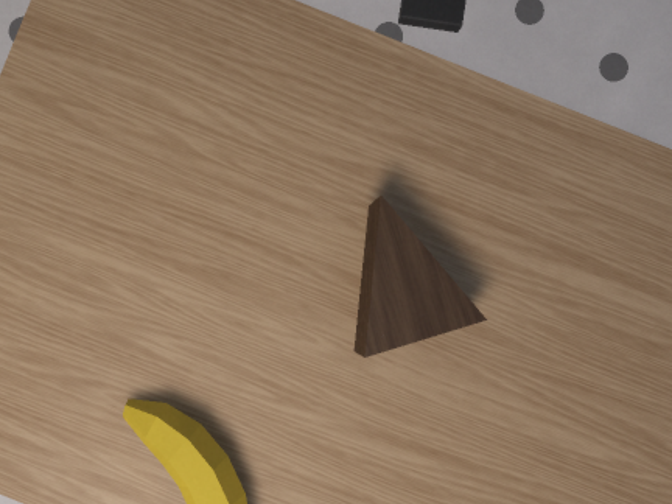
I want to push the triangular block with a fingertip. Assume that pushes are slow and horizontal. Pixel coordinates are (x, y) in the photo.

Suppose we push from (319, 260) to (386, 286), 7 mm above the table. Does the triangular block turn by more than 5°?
No.
